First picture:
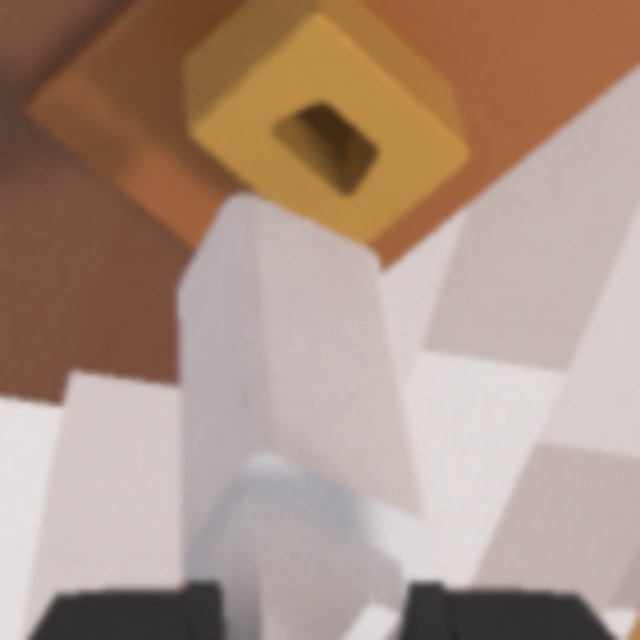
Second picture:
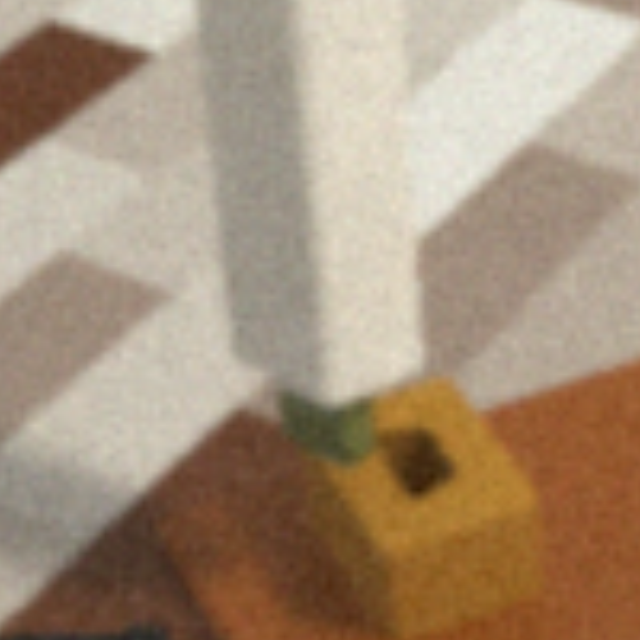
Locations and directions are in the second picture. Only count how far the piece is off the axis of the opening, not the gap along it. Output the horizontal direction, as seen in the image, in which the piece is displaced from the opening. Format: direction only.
left
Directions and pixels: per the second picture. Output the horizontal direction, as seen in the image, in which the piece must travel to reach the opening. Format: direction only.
right
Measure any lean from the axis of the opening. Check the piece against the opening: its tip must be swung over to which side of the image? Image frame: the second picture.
Right
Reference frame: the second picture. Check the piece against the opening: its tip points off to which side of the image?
Left
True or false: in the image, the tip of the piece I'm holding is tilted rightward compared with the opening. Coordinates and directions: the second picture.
False
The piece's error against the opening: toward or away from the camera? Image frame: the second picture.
Toward
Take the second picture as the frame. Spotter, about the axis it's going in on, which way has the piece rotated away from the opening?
Counterclockwise
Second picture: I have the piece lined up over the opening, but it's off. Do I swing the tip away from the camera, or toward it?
Away from the camera.
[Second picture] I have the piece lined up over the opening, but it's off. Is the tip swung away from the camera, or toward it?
Toward the camera.
